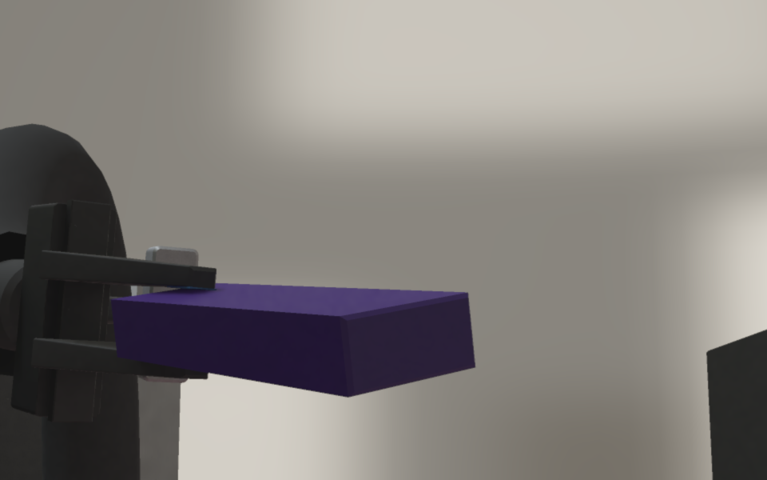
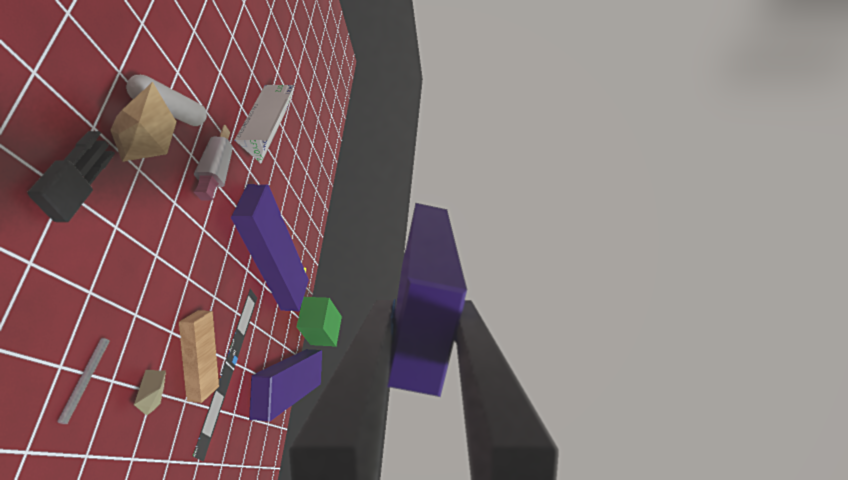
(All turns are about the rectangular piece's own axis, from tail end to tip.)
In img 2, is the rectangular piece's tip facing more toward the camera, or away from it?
Away

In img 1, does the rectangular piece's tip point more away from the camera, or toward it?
Toward

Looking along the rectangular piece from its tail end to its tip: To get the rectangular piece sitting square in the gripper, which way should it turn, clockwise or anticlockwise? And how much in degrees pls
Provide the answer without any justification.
Anticlockwise, 12°

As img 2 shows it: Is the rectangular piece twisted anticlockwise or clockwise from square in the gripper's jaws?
Clockwise

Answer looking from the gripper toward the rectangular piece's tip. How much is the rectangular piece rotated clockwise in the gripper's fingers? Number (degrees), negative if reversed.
12
